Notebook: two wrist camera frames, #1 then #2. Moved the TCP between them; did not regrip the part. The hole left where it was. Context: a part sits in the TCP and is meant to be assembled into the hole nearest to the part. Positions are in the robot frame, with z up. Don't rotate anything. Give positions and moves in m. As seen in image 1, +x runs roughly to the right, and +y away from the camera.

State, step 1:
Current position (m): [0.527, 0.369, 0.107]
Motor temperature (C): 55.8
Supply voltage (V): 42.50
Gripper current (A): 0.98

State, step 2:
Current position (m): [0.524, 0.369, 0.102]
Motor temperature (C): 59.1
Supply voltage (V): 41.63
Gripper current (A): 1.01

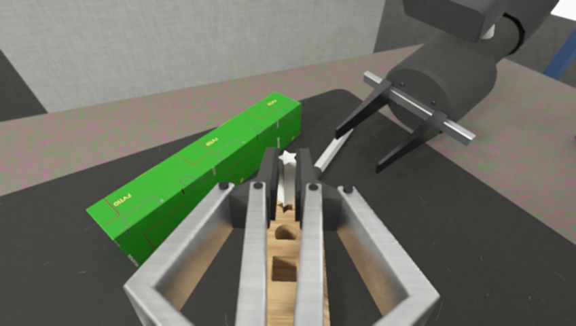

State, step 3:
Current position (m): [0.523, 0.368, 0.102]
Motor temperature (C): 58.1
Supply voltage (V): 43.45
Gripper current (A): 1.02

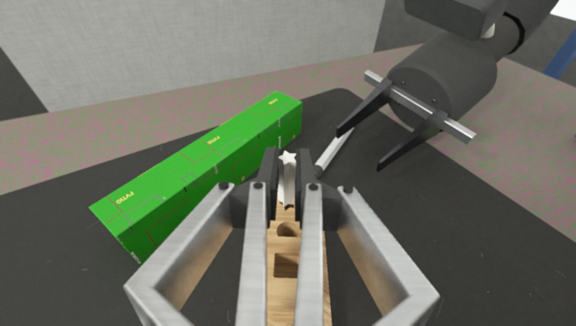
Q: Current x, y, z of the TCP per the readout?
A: [0.523, 0.368, 0.102]
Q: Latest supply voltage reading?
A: 43.45 V
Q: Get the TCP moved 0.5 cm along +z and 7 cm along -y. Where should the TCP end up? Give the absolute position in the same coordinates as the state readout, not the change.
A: [0.523, 0.298, 0.107]
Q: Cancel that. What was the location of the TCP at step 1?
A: [0.527, 0.369, 0.107]
